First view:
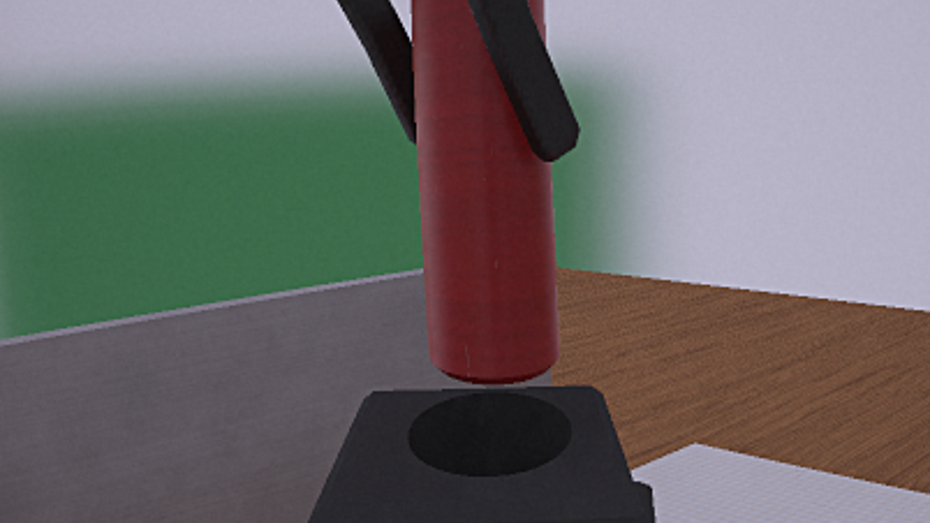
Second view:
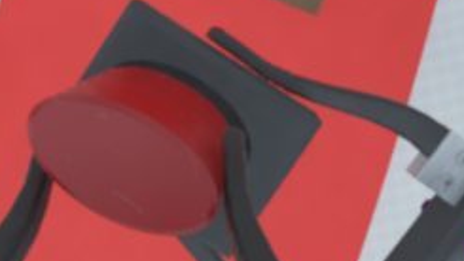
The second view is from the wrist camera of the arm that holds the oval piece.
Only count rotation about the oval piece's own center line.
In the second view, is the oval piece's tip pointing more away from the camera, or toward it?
away
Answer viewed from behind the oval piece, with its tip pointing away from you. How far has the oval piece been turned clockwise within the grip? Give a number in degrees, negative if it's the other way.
28
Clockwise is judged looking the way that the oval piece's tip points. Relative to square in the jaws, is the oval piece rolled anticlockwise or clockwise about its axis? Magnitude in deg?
28 degrees clockwise
